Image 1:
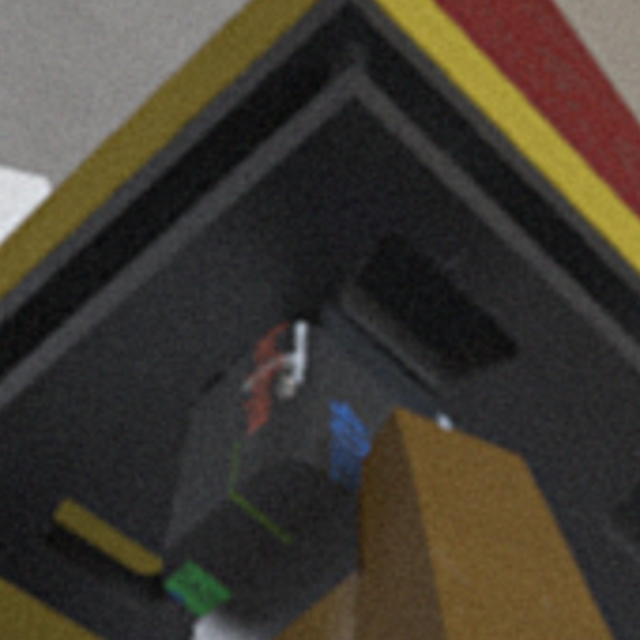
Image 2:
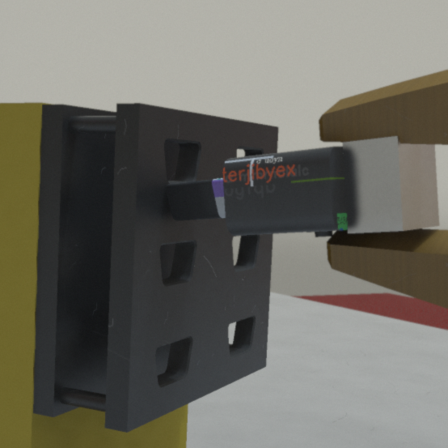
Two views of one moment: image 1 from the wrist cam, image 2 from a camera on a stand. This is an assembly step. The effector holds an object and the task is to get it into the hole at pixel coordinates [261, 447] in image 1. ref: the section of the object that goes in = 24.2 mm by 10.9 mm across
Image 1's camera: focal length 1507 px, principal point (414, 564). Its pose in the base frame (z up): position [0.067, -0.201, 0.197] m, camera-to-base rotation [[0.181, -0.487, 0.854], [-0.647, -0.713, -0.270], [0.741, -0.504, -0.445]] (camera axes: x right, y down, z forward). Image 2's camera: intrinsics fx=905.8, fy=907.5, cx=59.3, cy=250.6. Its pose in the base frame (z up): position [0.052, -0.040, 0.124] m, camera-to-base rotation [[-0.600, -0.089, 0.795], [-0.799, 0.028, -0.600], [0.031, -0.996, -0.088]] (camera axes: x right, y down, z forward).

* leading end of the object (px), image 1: (360, 383)
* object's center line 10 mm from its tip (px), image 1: (361, 420)
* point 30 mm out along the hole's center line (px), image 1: (257, 605)
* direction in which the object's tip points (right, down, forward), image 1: [-0.04, -0.56, 0.83]
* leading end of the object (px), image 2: (188, 201)
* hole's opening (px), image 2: (178, 262)
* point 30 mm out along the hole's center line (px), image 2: (274, 271)
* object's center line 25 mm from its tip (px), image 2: (263, 195)
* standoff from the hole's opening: 2 mm
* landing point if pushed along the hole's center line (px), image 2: (181, 201)
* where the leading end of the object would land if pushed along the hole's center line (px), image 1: (359, 372)
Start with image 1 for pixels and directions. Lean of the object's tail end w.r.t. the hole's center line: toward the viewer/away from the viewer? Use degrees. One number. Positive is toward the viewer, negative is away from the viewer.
11
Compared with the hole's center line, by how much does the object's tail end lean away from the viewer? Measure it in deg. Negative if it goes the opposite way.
-11
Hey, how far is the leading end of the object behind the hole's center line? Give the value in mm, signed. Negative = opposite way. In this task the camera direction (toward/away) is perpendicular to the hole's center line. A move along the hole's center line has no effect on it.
-13
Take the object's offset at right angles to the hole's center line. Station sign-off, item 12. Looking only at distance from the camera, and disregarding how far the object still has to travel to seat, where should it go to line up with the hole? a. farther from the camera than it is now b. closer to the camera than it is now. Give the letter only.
a
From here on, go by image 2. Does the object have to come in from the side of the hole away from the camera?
No
